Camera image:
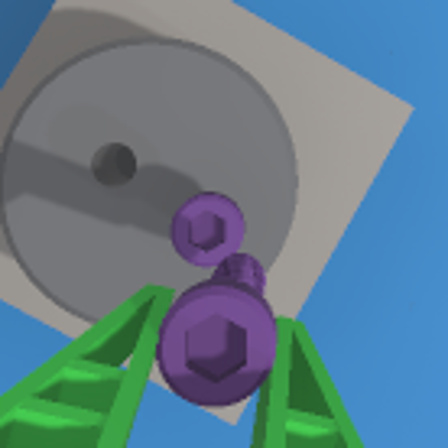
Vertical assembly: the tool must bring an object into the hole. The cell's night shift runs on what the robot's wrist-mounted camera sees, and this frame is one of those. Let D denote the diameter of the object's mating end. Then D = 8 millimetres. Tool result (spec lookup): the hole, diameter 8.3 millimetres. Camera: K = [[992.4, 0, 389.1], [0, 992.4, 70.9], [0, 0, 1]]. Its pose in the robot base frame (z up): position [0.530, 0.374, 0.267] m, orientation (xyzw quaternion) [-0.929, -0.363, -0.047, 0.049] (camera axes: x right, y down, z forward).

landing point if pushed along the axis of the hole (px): x=244, y=249
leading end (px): x=239, y=278
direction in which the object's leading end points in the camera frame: [-0.10, 0.06, 0.99]
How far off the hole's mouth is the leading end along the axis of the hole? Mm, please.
Hard to tell from nearly end-on: roughly 26 to 46 mm. A side view would settle it.
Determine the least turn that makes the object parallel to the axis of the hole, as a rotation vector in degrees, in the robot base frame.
[-1, 1, 0]
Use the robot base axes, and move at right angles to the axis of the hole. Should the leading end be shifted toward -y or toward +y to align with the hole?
-y
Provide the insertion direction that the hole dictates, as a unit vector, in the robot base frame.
[0.00, 0.00, -1.00]
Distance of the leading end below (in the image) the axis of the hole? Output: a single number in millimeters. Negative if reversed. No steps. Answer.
16.0
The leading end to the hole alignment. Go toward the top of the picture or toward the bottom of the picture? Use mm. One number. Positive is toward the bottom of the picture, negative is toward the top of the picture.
-16.0
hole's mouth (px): x=114, y=164
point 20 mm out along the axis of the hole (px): x=96, y=169
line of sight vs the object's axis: 8°
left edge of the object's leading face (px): x=214, y=278
